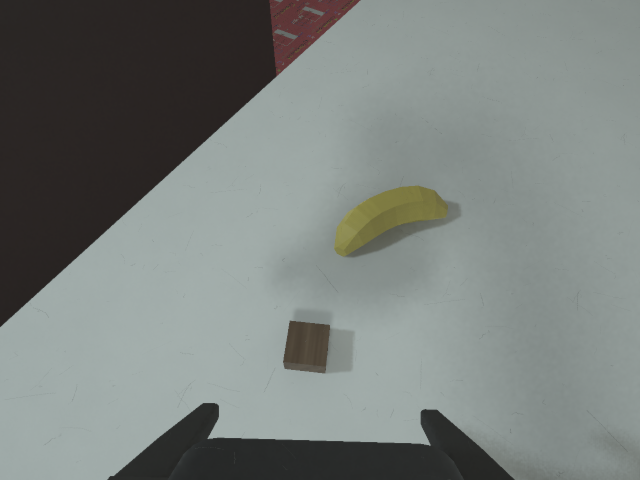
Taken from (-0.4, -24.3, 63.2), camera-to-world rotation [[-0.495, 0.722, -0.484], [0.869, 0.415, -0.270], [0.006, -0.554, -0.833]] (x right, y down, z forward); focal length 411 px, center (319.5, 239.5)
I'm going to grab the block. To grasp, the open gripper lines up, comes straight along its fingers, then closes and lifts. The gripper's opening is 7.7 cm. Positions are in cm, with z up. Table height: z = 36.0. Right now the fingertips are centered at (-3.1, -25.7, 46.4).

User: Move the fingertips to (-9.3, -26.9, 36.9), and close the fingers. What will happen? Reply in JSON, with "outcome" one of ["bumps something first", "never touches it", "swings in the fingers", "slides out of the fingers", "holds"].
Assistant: {"outcome": "bumps something first"}
